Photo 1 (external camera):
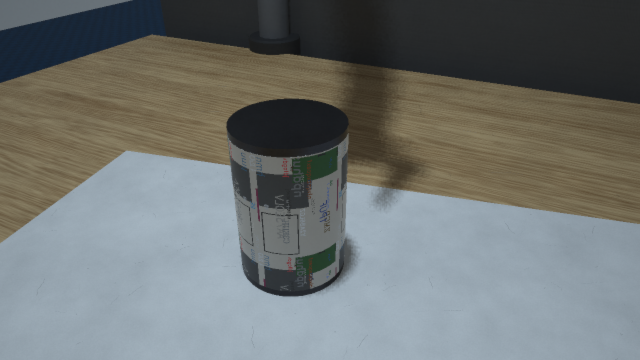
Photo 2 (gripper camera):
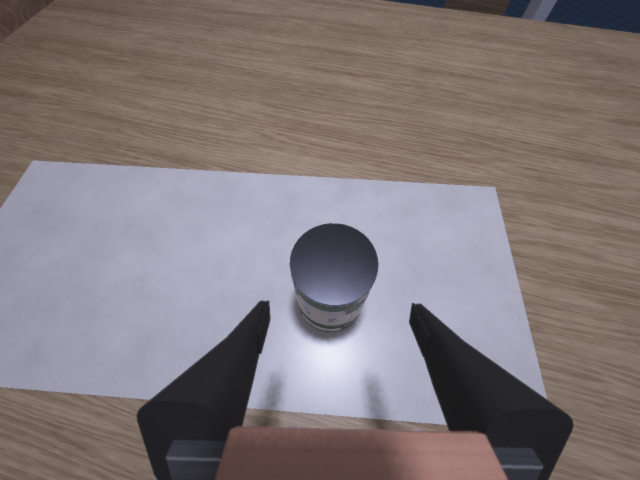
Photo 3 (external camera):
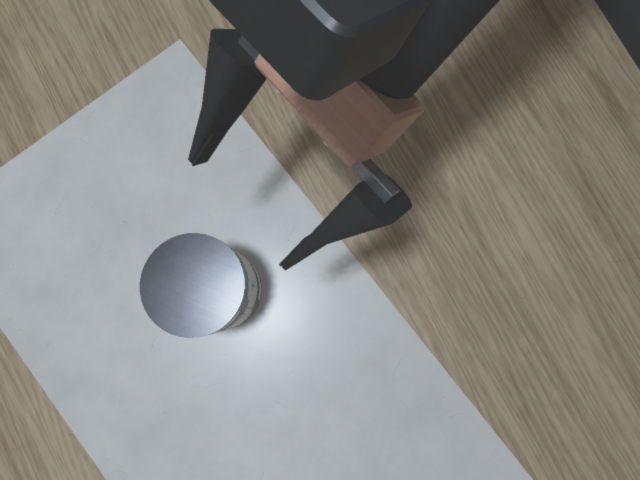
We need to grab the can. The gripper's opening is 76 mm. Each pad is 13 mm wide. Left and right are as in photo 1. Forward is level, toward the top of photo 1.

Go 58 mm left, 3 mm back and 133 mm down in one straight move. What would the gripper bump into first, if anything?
Nothing
